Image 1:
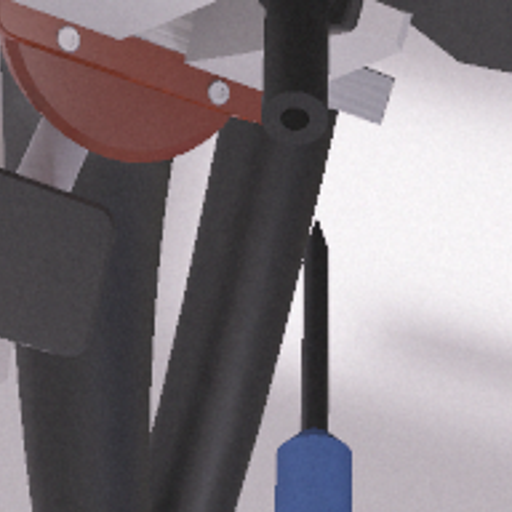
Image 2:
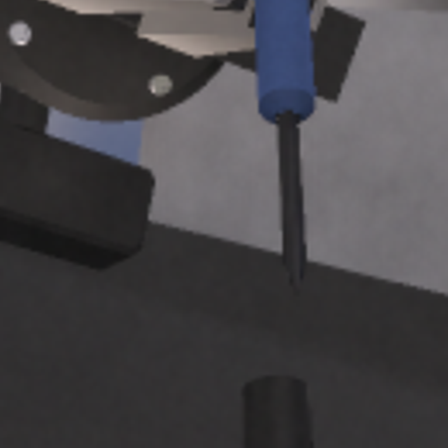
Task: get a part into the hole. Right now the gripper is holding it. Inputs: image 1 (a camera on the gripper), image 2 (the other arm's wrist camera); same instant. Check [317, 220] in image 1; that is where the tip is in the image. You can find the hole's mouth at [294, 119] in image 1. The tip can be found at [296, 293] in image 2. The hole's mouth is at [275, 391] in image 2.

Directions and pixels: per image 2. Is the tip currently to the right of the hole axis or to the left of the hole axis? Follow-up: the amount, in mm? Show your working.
Tip at [296, 293], hole at [275, 391]
Gap along the axis ≈ 13.4 mm
Pushed straight in, it lands at [301, 392]
Its miss has a component of 25.5 px to the right
Scale that way ≈ 8.71 px/mm
Offset = 25.5 / 8.71 = 2.9 mm
=> 2.9 mm right
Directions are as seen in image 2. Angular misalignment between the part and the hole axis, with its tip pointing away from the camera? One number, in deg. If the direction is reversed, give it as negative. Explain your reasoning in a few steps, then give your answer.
Tip at [296, 293]
30 mm back along its center line: [286, 107]
If it were straight, that would be at [287, 106]
The difference has a component of 0.7 px further from the camera
At about 4.91 px/mm, that's 0.7 / 4.91 = 0.1 mm
Its tail end leans asin(0.1 / 30) = 0° that way
=> 0
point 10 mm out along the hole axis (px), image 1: [293, 188]
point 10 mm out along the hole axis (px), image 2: [273, 316]
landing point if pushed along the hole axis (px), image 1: [318, 127]
